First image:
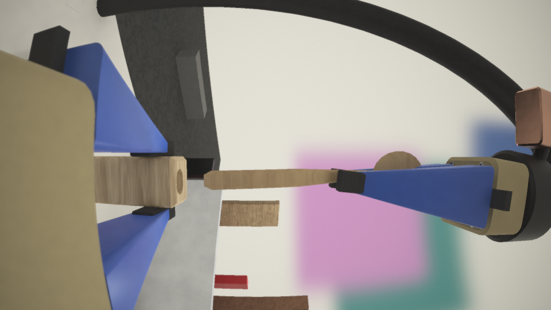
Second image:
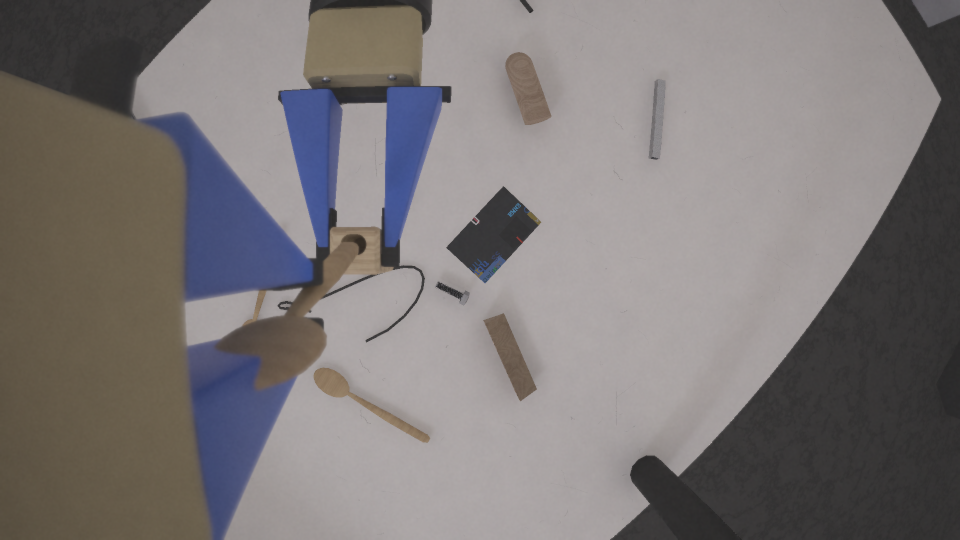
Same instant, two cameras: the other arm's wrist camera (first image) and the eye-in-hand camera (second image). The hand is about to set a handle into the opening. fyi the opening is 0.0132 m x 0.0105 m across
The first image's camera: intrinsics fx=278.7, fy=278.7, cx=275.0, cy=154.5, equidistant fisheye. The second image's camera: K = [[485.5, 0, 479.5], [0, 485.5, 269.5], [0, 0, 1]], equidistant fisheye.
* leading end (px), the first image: (203, 180)
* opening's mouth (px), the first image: (179, 181)
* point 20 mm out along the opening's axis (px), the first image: (217, 182)
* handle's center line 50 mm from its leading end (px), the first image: (297, 177)
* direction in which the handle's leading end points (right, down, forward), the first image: [-0.97, 0.01, -0.24]
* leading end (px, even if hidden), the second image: (350, 247)
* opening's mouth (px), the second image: (353, 244)
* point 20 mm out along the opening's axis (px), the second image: (345, 243)
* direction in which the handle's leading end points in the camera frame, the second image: [-0.09, -0.24, 0.97]
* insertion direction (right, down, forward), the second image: [-0.08, -0.02, 1.00]
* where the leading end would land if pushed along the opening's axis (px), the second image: (354, 248)
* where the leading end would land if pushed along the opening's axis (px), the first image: (181, 180)
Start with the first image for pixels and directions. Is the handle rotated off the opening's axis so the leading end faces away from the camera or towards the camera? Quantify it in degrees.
towards, 12°
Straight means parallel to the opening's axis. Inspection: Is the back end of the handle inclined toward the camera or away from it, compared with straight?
The back end is inclined 12° away from the camera.
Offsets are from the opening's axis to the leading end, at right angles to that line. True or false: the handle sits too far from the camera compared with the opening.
True
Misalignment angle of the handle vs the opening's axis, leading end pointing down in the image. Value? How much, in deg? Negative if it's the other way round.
2
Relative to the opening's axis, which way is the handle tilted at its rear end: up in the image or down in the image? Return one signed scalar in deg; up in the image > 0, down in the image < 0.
2
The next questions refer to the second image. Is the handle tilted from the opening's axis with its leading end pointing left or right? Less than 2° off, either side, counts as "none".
none
